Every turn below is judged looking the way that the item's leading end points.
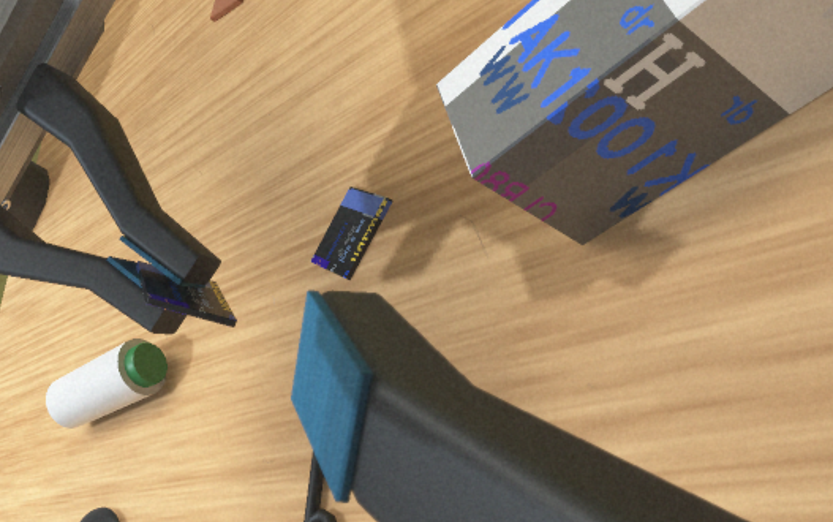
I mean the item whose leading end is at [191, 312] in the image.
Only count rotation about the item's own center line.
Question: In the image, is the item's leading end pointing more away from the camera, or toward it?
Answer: Toward
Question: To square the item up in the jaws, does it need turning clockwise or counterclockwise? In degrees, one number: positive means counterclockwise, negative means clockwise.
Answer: 14
